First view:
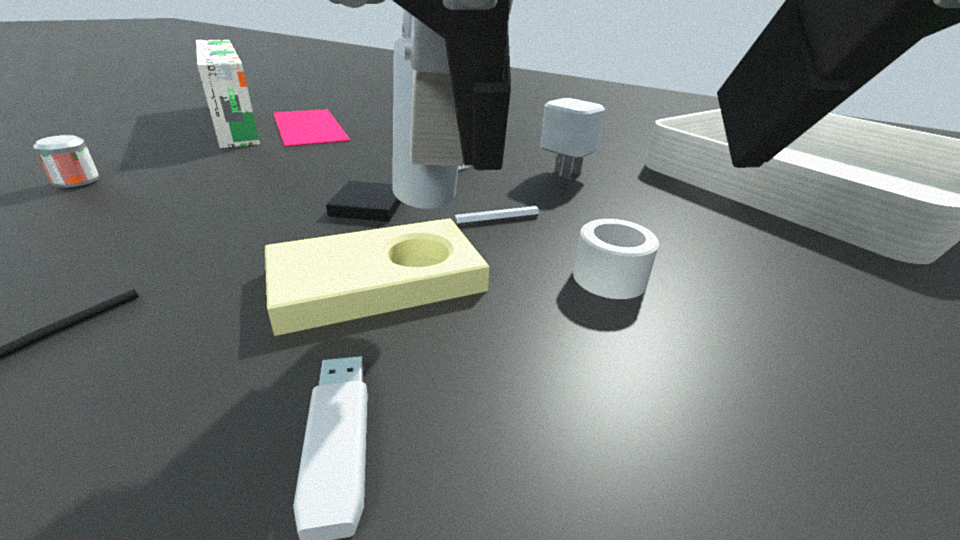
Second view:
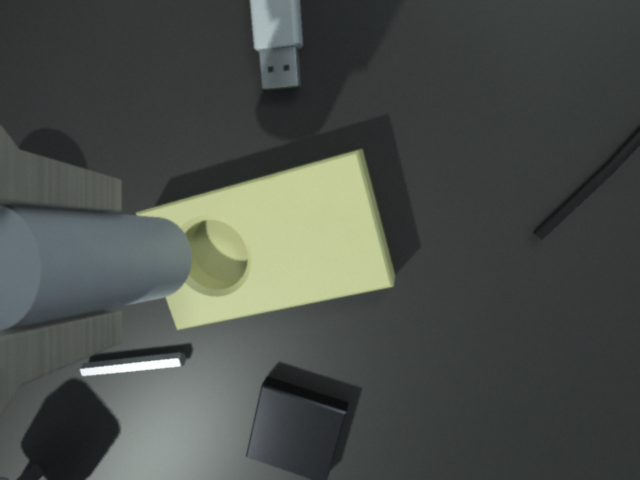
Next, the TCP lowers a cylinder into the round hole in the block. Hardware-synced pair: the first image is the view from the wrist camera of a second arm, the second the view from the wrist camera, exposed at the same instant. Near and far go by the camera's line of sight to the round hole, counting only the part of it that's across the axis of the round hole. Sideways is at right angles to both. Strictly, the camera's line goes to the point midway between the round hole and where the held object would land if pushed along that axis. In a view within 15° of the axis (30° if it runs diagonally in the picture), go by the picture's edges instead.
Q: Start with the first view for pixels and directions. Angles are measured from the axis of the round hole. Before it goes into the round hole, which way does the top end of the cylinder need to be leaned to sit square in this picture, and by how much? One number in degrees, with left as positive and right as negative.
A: 4°
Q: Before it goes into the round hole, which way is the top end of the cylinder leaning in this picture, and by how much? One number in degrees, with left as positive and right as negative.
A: -4°
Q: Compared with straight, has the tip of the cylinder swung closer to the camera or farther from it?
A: farther
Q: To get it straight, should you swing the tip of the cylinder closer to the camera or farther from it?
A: closer
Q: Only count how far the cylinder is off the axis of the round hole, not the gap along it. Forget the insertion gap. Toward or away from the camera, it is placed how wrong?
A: Too much toward the camera
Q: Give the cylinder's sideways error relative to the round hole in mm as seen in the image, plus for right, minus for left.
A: +3.0 mm
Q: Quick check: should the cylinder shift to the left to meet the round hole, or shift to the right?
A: It should shift to the left.
